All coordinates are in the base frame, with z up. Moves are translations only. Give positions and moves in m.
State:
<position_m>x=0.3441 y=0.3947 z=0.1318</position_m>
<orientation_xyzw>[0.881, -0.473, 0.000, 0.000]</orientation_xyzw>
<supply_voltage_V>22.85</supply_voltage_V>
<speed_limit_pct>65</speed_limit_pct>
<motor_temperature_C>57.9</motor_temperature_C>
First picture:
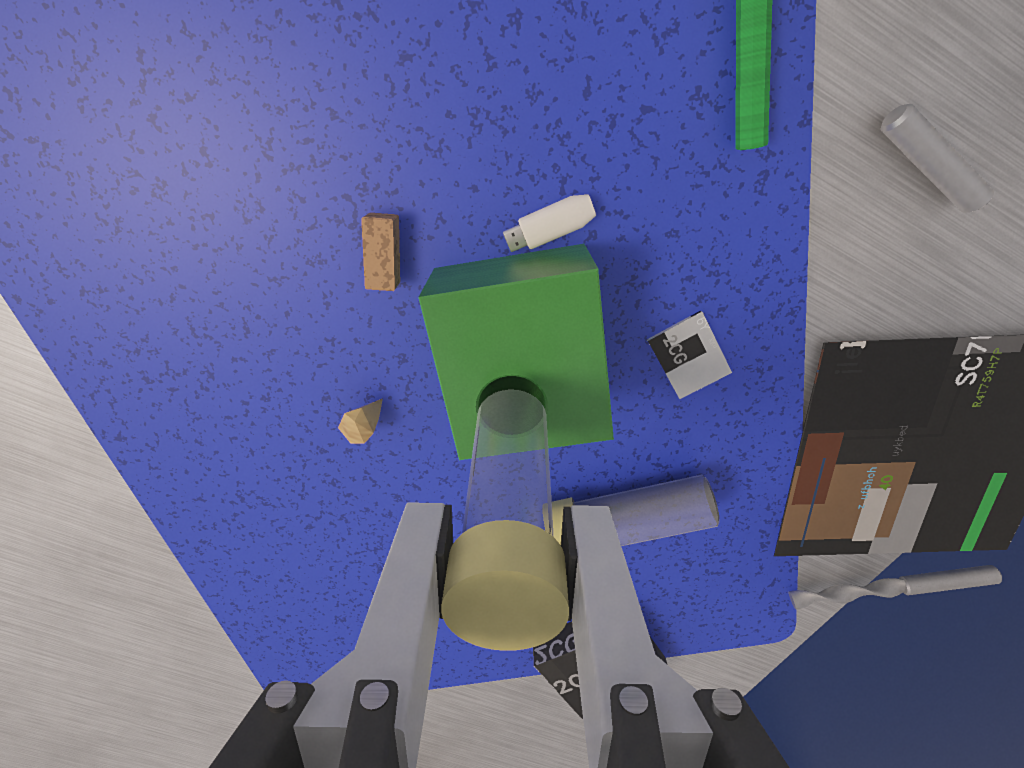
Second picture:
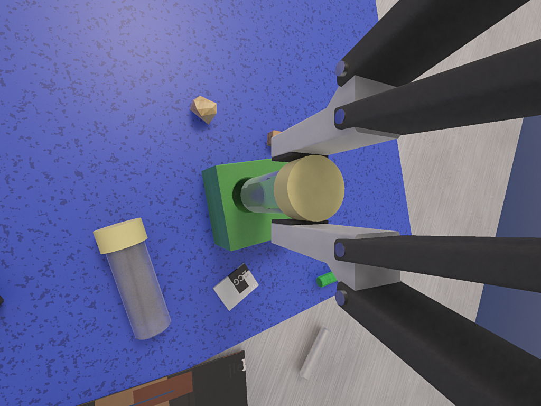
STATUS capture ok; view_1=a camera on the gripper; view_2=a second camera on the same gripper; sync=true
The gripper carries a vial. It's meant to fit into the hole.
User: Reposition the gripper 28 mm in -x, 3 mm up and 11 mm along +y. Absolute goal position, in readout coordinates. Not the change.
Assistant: x=0.3161 y=0.4057 z=0.1348
